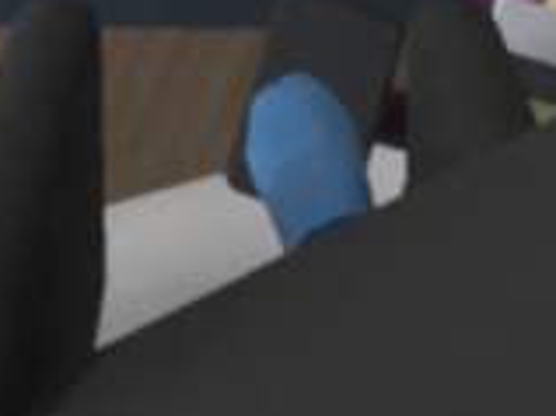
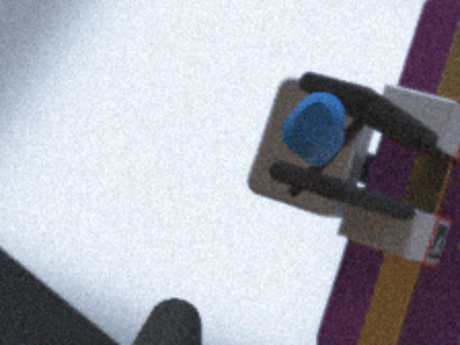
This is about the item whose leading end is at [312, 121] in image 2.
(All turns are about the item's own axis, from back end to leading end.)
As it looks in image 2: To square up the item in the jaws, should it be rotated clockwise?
No

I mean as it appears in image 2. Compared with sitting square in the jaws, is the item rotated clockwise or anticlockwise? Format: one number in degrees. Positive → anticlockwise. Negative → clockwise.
-26

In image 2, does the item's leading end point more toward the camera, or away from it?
Toward

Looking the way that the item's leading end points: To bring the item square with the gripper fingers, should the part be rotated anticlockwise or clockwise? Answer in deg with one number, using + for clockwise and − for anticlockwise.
26

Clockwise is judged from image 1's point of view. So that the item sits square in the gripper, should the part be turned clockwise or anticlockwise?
Clockwise
